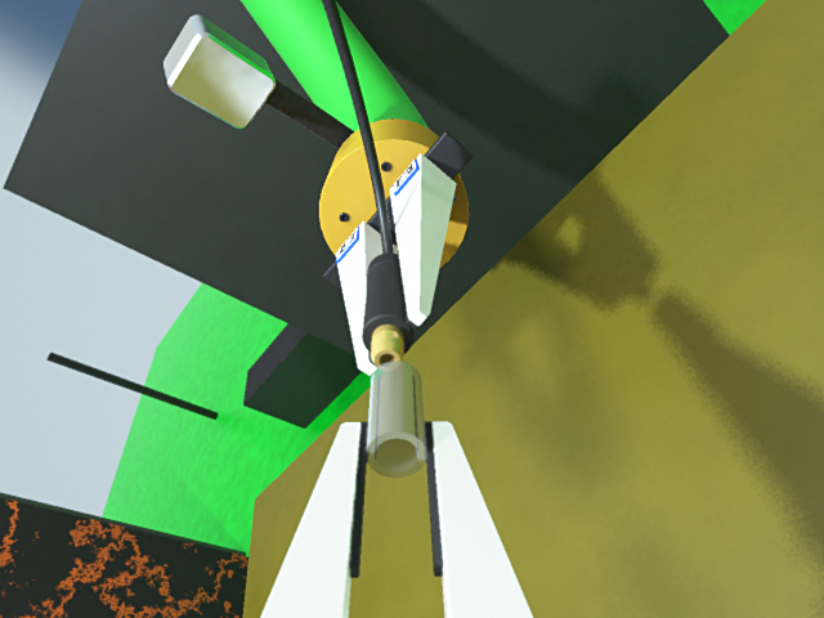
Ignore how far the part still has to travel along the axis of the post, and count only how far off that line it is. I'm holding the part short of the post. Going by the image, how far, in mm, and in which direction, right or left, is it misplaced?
2.8 mm, right
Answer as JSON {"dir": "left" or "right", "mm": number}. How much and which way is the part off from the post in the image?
{"dir": "right", "mm": 2.8}
